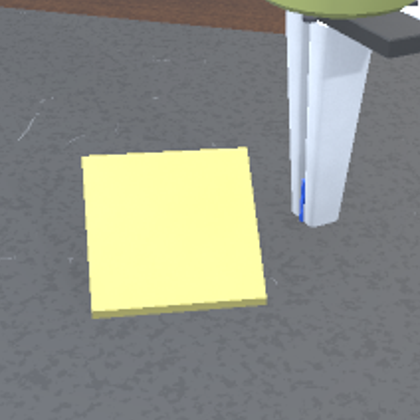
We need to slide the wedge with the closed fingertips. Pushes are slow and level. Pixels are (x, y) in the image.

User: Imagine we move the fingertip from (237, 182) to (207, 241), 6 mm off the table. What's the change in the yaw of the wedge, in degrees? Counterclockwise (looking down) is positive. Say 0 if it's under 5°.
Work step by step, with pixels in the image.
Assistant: In the image, it goes mostly down.
The center of mass is at (171, 233). Projected to the push's height, it's at (171, 251).
The push's line passes right of the center of mass.
Pushing down, right of the center of mass, turns it clockwise.
Answer: -31
